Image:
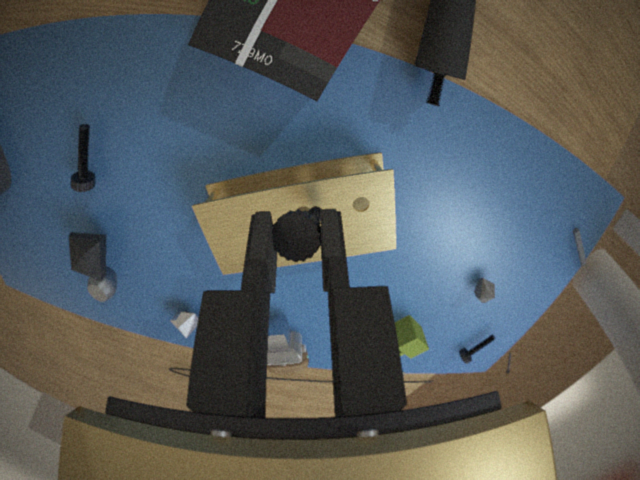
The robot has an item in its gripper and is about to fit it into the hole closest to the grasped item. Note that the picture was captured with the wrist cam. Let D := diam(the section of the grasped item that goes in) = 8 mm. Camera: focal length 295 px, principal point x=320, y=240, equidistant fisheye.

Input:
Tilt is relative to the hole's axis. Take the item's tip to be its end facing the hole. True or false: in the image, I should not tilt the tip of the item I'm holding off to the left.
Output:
False

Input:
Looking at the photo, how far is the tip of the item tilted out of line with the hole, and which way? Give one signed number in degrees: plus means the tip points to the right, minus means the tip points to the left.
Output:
12°

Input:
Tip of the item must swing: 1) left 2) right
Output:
1

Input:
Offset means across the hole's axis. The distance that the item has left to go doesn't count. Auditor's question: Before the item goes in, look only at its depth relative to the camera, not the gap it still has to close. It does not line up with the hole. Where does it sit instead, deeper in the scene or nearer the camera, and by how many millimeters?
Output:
Nearer the camera, 4 mm

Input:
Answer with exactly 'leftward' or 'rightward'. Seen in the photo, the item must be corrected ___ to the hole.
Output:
leftward

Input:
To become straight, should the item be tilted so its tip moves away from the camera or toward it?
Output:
It should be tilted so its tip moves toward the camera.

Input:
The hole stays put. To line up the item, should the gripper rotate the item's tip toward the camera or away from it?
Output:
Rotate the tip 18° toward the camera.

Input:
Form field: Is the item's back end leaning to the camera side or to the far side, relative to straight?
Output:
The back end leans 18° to the camera side.
